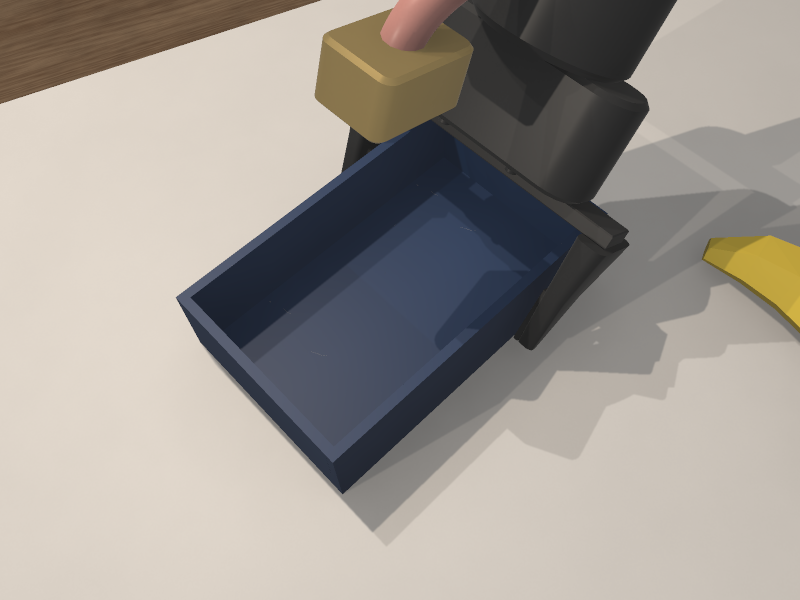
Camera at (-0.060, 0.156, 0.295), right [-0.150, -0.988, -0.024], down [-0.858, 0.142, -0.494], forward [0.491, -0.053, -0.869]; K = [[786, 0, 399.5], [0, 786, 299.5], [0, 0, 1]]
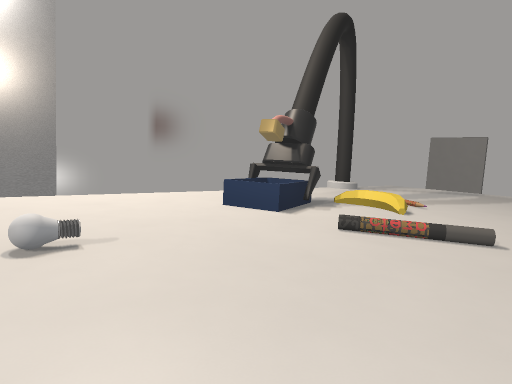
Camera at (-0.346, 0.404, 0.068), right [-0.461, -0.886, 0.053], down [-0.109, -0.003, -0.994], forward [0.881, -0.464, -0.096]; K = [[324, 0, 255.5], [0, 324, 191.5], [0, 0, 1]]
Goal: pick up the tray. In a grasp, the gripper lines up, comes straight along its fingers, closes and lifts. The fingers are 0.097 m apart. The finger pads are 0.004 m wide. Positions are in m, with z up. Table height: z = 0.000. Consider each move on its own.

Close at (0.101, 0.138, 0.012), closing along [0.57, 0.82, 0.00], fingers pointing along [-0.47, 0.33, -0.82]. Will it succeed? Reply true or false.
false

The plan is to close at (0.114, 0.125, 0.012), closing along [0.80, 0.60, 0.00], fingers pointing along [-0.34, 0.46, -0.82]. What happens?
It's held firmly, and lifts cleanly.

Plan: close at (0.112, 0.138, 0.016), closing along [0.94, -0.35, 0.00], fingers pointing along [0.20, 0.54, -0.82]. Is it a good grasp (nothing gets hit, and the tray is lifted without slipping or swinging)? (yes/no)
no

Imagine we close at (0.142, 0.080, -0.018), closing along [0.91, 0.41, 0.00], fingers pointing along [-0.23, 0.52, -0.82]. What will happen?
A finger hits the table on the way in.

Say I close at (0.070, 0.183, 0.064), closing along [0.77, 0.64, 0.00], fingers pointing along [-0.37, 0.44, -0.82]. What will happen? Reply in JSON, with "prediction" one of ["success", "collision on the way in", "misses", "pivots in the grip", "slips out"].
{"prediction": "misses"}

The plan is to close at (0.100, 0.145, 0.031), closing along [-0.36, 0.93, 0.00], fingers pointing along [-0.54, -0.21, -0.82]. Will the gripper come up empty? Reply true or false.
true
